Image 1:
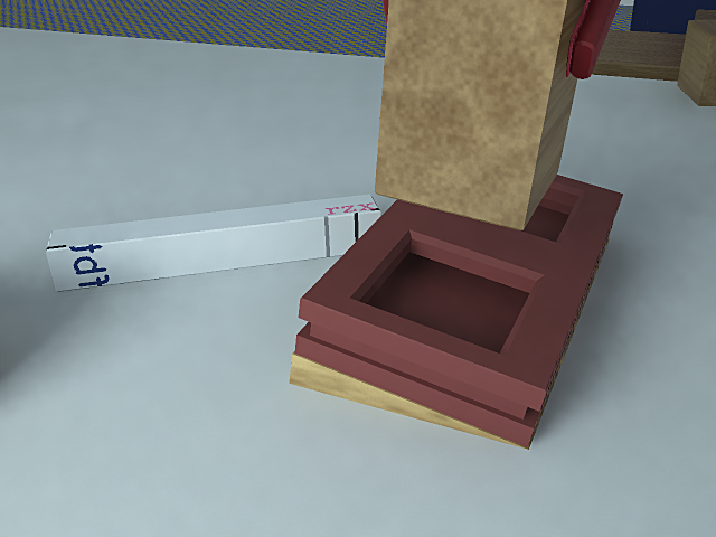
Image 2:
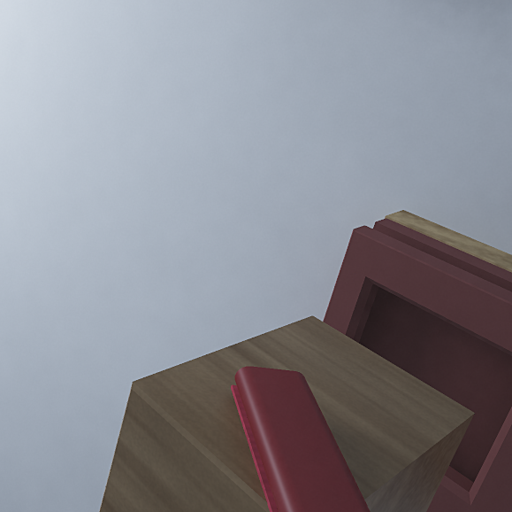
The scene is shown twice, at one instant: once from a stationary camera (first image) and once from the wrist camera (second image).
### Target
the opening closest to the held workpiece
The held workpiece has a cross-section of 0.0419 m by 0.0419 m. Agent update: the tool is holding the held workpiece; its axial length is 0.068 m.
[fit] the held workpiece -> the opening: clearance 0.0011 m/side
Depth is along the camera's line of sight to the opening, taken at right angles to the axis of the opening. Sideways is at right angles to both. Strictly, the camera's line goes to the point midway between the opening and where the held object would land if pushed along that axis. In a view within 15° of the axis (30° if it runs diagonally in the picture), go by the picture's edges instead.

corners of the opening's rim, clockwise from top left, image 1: (412, 233), (537, 275), (500, 349), (358, 296)

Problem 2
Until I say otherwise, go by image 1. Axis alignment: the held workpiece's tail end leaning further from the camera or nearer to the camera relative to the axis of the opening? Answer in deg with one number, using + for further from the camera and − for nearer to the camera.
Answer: 1
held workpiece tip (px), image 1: (469, 184)

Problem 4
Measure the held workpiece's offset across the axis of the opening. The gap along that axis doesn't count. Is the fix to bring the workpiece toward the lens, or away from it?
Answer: Toward the lens, 1 mm.
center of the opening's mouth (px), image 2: (416, 386)
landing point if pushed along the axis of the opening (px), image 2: (421, 383)
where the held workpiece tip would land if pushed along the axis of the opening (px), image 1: (448, 282)
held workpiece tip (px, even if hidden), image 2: (359, 426)

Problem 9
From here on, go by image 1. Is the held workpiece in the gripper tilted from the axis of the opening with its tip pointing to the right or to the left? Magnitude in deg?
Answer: 4° right

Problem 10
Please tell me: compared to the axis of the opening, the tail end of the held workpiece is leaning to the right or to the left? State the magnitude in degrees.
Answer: 4° left

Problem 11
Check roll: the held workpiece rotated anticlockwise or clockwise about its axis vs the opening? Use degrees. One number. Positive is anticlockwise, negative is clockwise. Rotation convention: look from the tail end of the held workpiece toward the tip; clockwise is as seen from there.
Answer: 0
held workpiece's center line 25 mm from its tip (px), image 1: (482, 100)
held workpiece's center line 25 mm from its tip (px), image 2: (305, 460)
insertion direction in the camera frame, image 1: [-0.12, 0.83, 0.54]
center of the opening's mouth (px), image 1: (452, 285)
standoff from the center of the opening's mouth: 35 mm
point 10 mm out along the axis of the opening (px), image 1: (458, 259)
